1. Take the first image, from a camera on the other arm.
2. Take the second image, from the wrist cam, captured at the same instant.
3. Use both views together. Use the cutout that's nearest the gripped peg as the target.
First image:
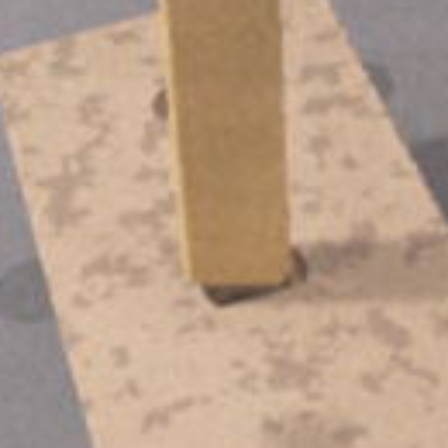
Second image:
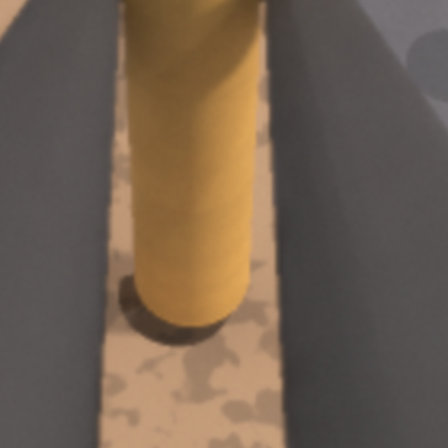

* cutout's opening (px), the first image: [254, 275]
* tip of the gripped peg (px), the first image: [237, 262]
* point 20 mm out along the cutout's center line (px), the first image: [227, 133]
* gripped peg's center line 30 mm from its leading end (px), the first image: [222, 32]
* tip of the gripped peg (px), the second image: [192, 274]
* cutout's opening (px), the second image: [175, 294]
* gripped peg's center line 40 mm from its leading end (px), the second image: [192, 33]
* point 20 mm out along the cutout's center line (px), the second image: [193, 183]
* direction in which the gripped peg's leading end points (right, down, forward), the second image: [0.00, 0.65, 0.76]
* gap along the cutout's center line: 3 mm
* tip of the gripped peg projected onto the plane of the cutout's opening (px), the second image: [189, 288]
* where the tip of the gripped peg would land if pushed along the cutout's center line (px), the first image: [240, 280]

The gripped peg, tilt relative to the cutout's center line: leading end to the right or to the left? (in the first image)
left

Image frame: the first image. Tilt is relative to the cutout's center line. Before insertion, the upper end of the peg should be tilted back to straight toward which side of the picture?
Left

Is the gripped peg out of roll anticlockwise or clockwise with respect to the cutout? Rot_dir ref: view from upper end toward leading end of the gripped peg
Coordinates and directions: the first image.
clockwise

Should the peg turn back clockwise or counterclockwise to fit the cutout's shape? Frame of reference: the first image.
counterclockwise
